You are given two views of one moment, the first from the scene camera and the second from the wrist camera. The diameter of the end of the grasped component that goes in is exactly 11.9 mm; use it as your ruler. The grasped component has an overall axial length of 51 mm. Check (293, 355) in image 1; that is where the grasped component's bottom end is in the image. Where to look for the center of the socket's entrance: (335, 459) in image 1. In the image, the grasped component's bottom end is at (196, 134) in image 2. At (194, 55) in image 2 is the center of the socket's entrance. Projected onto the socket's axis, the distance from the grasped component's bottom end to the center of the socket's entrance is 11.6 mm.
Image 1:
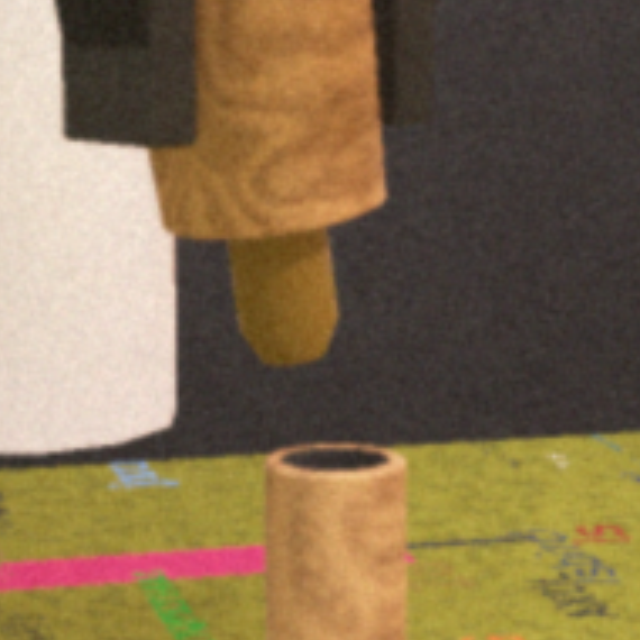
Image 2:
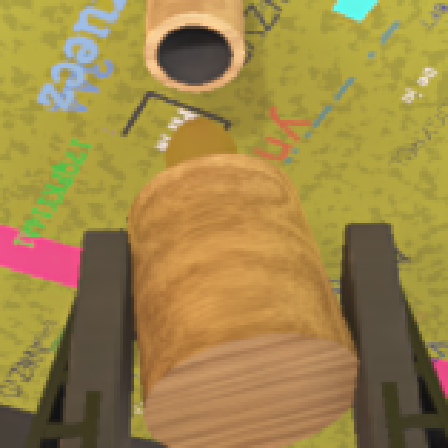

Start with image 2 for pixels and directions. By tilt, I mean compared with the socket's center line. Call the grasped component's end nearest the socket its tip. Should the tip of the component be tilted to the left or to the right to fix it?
The tip should be tilted to the right.
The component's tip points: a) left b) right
a
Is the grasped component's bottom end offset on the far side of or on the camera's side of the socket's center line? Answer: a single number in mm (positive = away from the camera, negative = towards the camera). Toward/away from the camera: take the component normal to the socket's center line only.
7
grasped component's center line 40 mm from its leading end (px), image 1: (248, 25)
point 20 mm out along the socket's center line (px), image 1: (334, 292)
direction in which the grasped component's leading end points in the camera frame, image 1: [0.14, 0.95, 0.28]
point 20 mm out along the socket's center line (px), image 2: (193, 138)
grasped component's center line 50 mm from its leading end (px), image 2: (253, 393)
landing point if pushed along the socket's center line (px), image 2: (196, 88)
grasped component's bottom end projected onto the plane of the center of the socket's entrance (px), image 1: (294, 449)
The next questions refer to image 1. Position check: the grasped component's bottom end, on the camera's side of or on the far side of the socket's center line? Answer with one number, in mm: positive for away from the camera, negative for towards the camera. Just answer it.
5
